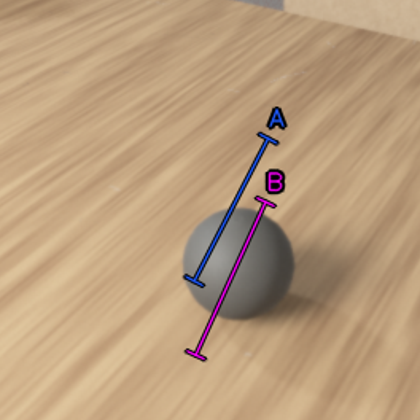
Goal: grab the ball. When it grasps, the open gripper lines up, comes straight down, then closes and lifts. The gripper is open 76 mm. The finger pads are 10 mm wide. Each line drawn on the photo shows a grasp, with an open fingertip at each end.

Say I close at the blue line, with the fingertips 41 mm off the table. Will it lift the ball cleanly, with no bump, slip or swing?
No.
